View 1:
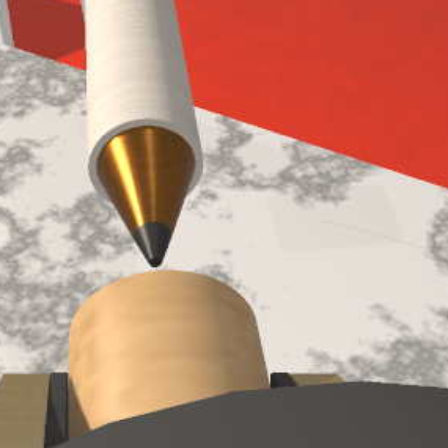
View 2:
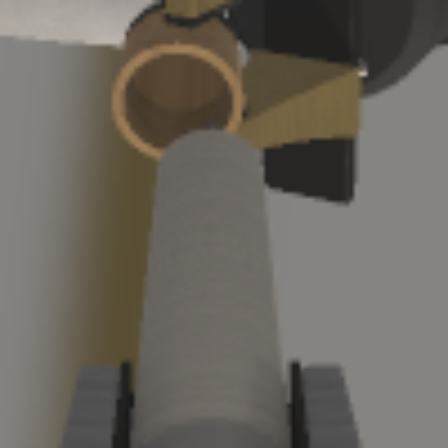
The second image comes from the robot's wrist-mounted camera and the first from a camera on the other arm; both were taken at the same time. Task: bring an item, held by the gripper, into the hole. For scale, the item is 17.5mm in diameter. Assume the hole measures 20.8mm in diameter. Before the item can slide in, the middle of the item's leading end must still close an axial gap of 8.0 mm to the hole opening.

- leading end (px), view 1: (155, 262)
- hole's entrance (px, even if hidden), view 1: (162, 338)
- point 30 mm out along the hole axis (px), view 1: (148, 195)
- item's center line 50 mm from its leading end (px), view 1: (135, 69)
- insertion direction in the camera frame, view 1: [0.00, 0.62, -0.78]
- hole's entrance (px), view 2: (177, 103)
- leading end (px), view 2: (210, 124)
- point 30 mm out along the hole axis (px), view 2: (172, 173)
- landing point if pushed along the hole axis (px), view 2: (210, 107)
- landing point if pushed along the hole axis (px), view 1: (159, 305)
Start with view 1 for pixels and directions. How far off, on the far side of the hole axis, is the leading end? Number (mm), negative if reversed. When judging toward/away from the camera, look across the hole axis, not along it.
-6.2
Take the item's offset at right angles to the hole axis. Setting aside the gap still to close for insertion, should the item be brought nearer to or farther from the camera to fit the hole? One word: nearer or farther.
farther
